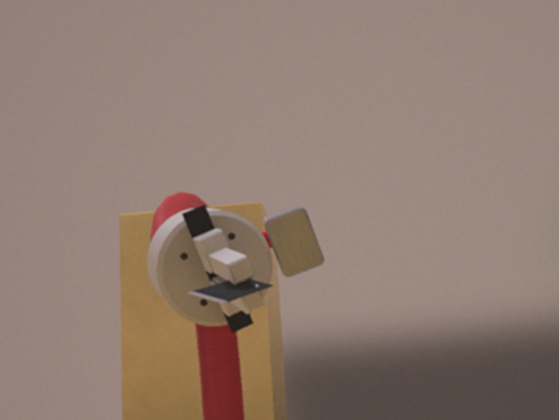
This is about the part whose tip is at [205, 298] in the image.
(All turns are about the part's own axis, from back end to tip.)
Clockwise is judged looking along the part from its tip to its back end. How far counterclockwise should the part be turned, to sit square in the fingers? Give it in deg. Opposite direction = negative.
23

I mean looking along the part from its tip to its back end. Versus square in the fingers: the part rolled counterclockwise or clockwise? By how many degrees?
Clockwise, 23 deg

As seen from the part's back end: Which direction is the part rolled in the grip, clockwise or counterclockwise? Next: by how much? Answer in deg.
Counterclockwise, 23 deg

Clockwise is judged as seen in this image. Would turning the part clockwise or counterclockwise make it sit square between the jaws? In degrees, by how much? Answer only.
Counterclockwise, 23 deg
